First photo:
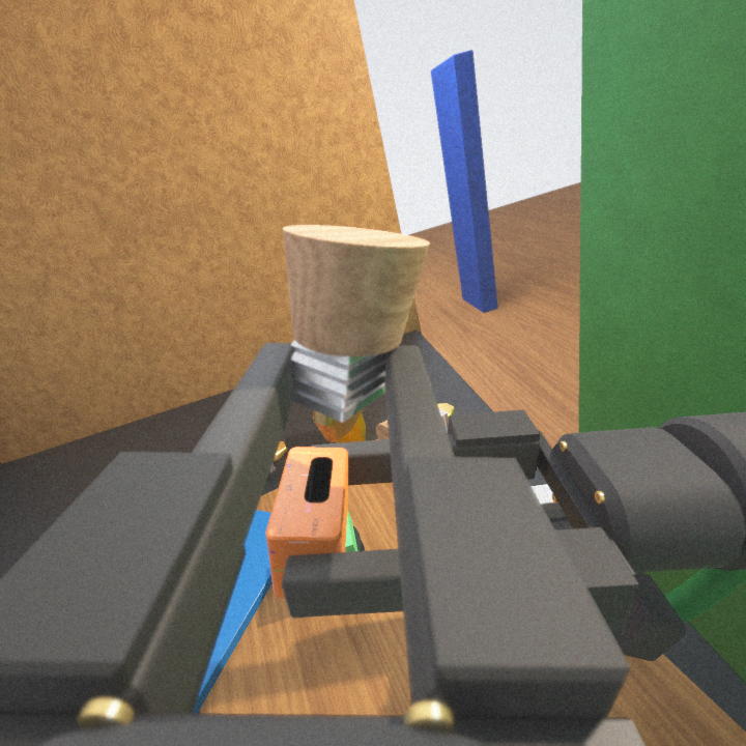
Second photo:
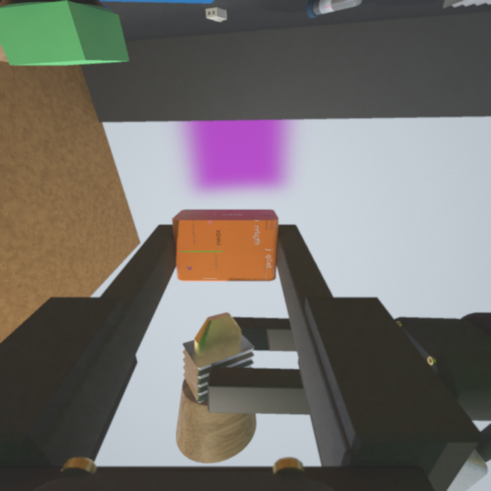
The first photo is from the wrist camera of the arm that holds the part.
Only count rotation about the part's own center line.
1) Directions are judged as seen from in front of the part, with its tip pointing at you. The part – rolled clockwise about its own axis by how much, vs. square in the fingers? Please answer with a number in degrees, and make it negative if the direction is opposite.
-31

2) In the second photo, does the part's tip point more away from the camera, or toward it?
toward

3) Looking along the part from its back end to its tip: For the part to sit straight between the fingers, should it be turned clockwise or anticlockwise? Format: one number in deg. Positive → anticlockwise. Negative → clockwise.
31
